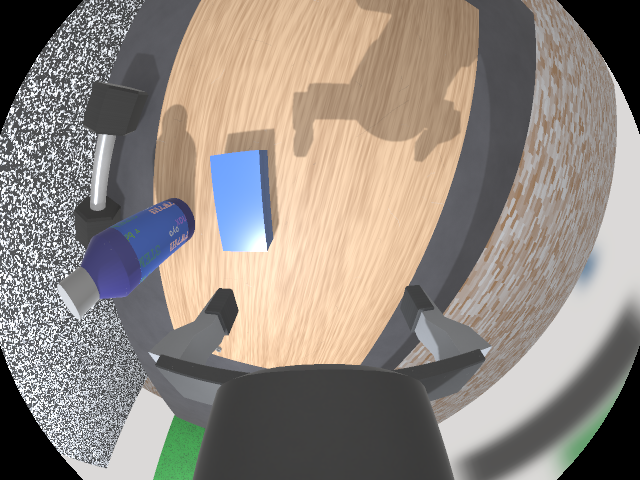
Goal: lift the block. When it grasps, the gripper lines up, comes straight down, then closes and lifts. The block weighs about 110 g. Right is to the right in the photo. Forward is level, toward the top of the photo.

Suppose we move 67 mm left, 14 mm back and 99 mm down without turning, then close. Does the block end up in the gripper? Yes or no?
Yes
